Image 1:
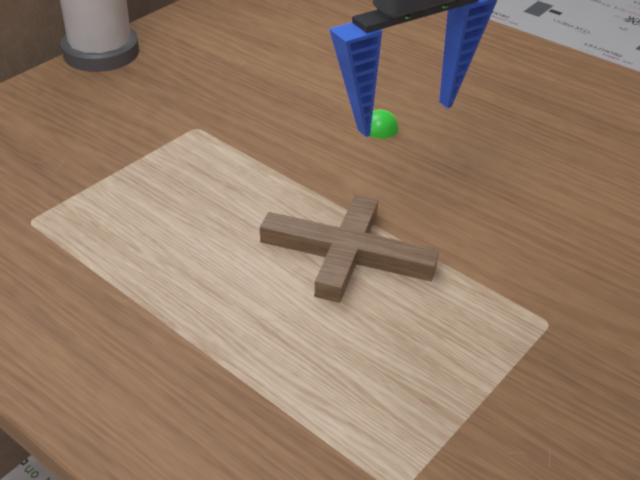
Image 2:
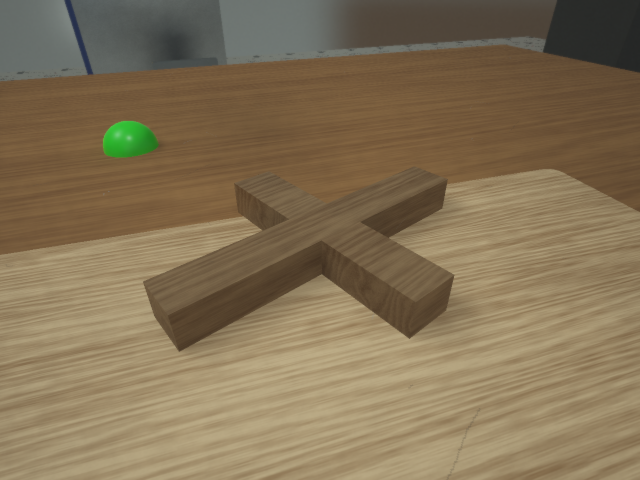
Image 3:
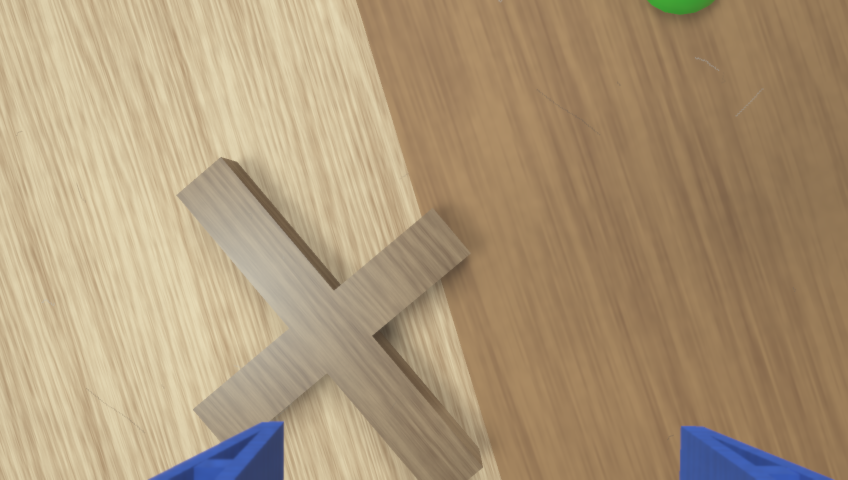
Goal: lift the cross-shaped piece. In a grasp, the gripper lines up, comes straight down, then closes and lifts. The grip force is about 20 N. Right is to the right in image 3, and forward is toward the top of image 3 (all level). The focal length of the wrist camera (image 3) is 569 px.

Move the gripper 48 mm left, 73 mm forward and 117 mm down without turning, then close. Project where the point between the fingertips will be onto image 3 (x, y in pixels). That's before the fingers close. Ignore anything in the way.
(335, 151)

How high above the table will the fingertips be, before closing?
10 mm

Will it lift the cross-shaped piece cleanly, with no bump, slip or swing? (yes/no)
no

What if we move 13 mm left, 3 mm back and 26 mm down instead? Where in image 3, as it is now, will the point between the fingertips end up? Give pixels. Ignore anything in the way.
(419, 419)

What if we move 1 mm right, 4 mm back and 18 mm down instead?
(479, 436)
